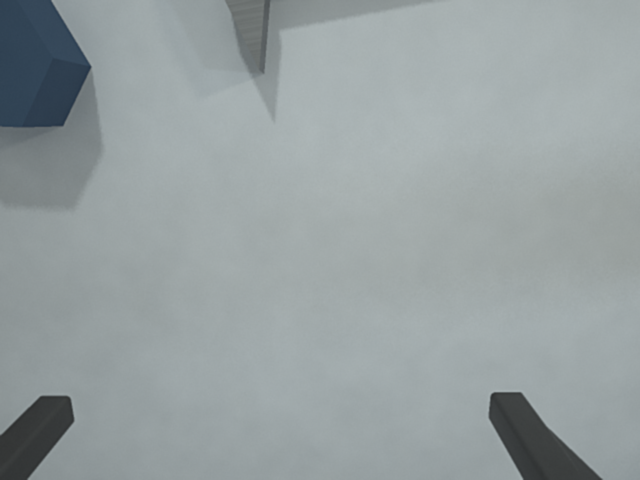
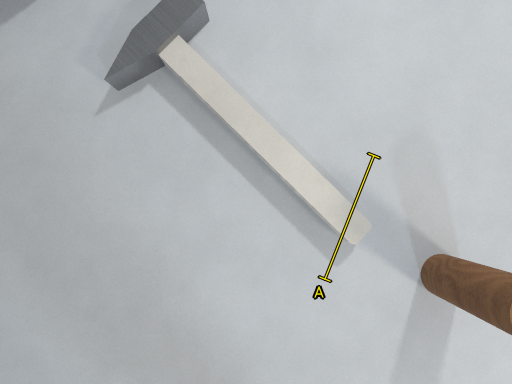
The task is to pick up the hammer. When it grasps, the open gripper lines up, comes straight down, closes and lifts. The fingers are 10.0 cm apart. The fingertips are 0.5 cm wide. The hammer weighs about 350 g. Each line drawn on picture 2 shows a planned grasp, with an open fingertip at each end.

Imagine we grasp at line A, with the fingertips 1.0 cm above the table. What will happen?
It swings in the fingers, since they grip too far from its center of mass.
